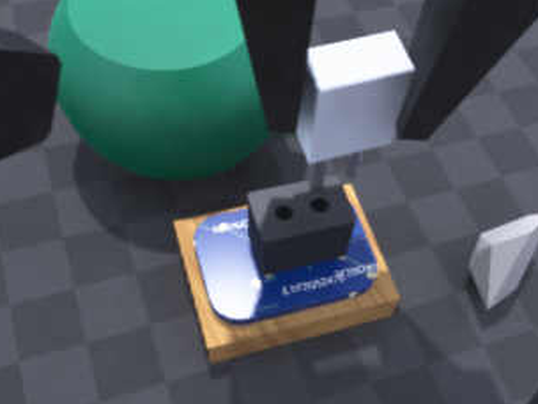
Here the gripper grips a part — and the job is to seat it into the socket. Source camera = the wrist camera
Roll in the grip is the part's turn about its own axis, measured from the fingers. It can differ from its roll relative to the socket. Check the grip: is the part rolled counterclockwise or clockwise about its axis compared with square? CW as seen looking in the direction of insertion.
Counterclockwise

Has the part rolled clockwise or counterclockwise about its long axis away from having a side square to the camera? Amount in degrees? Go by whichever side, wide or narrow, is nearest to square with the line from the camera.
Counterclockwise, 30 degrees

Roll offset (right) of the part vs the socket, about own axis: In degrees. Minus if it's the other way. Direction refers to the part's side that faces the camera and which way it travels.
1

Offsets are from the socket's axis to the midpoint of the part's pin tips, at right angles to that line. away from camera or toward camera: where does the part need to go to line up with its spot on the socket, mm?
toward camera, 8.9 mm

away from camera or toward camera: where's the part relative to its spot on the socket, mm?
away from camera, 8.9 mm

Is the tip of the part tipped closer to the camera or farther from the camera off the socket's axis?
Farther

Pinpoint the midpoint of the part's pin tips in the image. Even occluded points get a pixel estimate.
x=333, y=177

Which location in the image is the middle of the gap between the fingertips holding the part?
x=346, y=117

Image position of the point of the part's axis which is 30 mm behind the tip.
x=355, y=68

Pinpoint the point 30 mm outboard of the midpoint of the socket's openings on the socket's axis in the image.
x=318, y=95

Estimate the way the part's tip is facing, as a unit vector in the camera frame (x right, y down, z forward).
[-0.05, 0.36, 0.93]

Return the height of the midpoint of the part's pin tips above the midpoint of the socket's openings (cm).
0.06 cm

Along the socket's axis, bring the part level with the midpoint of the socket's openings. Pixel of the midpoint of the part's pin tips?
x=333, y=178

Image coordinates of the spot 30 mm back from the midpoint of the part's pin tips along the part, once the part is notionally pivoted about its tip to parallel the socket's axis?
x=359, y=60
